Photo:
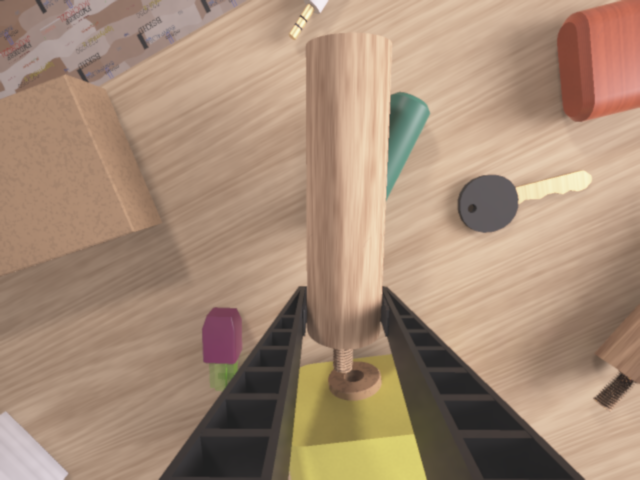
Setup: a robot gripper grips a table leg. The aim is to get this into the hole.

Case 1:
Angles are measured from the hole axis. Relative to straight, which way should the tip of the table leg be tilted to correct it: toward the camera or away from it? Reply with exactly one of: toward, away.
toward

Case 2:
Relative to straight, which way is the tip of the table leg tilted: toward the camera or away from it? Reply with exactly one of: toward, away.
away

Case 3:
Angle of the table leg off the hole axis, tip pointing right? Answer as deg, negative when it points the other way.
-8

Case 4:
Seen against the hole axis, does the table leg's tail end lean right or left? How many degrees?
Right, 8°

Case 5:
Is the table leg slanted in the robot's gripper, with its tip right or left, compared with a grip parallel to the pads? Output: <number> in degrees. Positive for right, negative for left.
0

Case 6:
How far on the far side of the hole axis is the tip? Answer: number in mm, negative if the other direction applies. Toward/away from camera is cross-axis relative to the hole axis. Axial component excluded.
-1.4

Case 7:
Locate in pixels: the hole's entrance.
(353, 375)

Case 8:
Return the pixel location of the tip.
(342, 367)

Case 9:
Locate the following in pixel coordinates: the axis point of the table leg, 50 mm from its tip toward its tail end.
(344, 250)

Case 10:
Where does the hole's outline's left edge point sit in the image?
(343, 377)

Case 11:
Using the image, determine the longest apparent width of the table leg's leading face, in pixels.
19 px

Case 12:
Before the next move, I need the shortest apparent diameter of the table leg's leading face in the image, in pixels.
12 px

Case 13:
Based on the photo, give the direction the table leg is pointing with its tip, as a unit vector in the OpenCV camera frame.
[0.00, 0.96, 0.27]

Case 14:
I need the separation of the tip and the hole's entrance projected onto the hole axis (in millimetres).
5.5 mm

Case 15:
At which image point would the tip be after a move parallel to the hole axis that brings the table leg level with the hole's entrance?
(344, 379)

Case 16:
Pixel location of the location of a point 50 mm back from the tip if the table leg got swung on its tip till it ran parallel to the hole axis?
(325, 248)
